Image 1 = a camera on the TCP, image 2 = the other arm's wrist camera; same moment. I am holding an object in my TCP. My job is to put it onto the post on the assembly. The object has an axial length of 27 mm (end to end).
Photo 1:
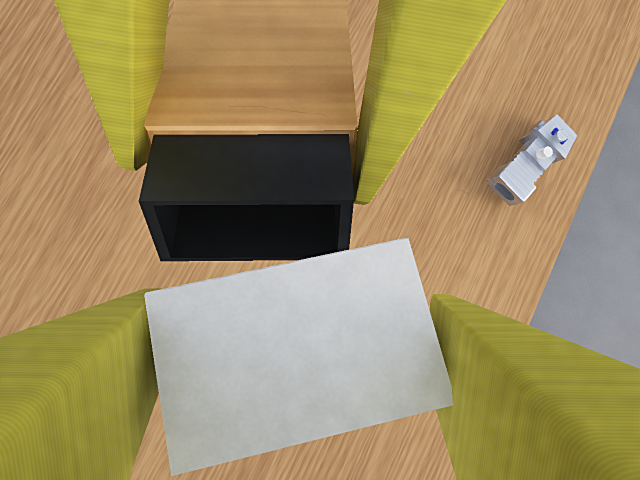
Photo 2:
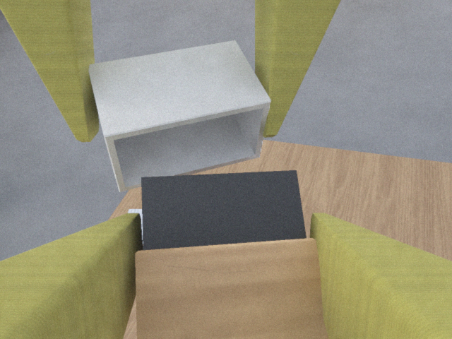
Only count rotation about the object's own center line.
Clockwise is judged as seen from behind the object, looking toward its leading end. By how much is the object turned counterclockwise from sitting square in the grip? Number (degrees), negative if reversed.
-1.1
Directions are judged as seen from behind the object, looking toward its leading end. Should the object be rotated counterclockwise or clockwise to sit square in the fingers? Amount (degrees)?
counterclockwise, 1.1°
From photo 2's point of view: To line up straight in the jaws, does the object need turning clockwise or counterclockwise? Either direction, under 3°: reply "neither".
neither
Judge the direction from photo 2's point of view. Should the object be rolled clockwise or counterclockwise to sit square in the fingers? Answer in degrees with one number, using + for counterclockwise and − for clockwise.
-1.1
